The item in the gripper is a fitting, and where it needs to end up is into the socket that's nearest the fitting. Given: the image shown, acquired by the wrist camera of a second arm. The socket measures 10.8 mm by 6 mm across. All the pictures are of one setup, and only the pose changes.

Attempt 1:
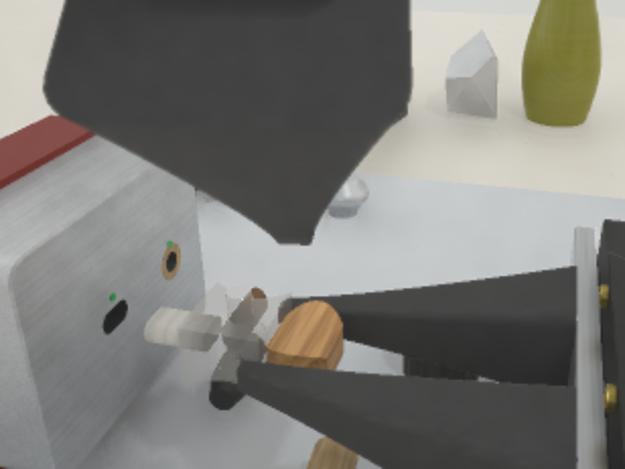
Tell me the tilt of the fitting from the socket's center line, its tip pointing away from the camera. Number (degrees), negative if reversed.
0
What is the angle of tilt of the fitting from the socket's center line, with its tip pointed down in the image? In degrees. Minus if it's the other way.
0
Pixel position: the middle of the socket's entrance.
[115, 316]

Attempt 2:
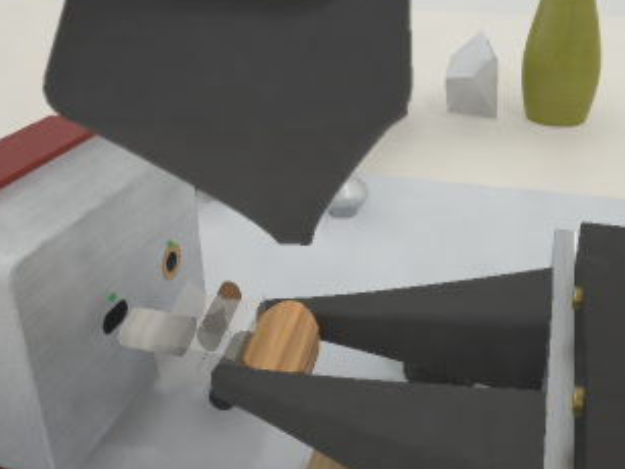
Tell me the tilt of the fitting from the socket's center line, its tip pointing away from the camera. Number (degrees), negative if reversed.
-4
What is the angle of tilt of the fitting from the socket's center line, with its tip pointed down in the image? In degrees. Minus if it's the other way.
0
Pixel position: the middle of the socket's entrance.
[115, 316]
